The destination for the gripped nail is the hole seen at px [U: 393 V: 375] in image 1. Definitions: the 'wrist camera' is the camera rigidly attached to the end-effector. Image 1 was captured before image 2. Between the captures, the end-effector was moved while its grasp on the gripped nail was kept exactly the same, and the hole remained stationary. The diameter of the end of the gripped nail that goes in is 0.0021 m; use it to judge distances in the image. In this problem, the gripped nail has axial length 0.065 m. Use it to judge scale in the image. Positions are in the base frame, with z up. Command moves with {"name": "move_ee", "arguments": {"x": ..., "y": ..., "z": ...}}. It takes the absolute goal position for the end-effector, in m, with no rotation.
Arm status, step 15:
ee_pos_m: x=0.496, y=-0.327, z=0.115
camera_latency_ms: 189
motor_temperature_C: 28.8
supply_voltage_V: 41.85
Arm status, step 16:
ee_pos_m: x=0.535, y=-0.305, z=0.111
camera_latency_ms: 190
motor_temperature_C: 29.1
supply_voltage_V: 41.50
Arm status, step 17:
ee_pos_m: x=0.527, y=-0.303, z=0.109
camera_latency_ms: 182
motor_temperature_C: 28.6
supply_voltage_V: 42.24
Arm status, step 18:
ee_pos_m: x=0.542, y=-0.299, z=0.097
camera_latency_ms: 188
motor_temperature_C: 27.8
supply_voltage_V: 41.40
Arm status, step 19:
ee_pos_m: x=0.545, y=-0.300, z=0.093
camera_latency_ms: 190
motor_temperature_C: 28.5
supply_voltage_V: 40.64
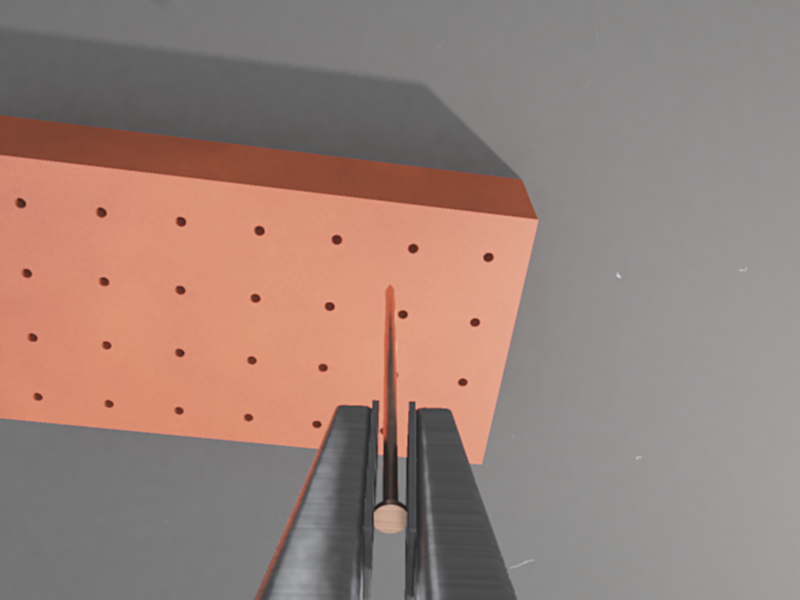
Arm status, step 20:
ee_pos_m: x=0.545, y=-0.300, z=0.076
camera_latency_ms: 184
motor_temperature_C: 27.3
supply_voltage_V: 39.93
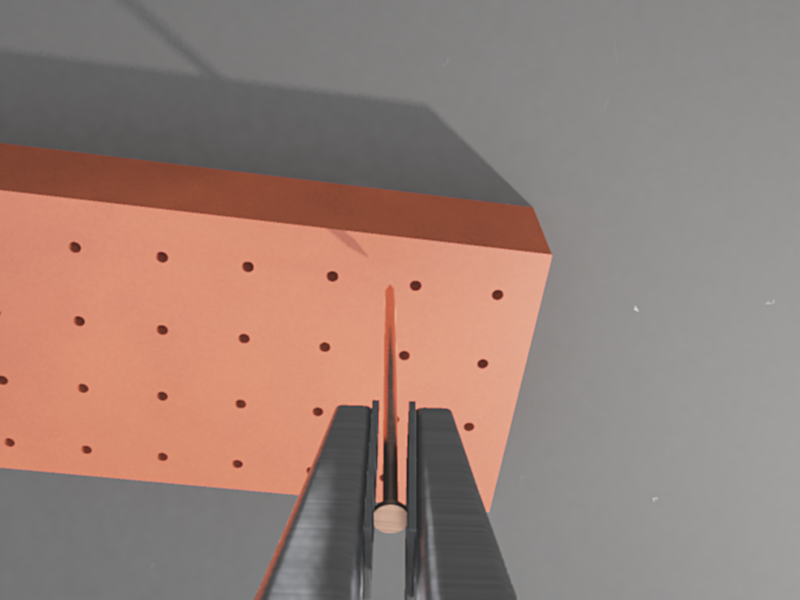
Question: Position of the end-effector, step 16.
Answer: x=0.535, y=-0.305, z=0.111
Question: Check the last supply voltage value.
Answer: 39.93 V
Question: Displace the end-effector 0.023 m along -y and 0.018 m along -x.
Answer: {"name": "move_ee", "arguments": {"x": 0.527, "y": -0.323, "z": 0.076}}
